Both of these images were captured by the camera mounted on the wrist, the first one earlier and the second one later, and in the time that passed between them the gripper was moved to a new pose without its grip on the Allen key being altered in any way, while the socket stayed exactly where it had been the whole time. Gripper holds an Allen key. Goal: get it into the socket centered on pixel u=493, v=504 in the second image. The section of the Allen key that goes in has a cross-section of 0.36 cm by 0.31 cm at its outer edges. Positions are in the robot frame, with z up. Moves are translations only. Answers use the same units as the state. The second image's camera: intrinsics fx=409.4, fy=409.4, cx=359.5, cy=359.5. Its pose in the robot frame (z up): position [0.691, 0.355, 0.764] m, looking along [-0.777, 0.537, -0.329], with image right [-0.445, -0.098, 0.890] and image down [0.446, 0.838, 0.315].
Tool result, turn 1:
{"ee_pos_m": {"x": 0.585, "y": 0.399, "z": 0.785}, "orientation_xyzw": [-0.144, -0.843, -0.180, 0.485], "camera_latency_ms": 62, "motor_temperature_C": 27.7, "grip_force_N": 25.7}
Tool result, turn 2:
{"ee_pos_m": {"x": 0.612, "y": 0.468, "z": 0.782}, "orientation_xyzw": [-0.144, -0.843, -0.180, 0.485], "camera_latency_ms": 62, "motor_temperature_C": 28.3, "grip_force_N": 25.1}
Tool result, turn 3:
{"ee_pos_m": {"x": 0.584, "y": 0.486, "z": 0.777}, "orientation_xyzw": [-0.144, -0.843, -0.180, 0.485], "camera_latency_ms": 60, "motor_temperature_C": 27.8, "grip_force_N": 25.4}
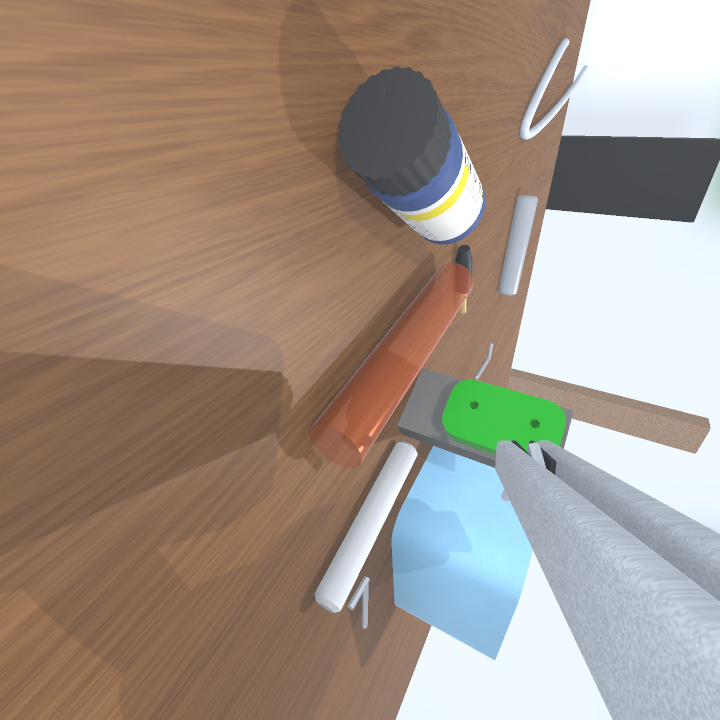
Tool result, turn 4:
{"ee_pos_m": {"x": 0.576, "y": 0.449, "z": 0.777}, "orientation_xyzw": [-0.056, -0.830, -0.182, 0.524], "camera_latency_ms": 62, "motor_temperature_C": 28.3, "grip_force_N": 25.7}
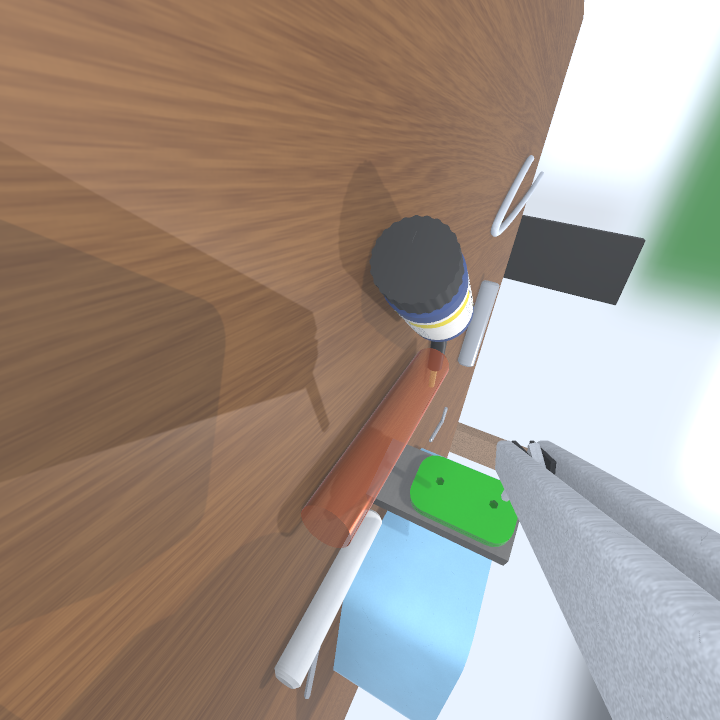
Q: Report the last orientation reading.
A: [-0.056, -0.830, -0.182, 0.524]
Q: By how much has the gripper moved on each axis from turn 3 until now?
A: {"x": -0.008, "y": -0.037, "z": 0.000}
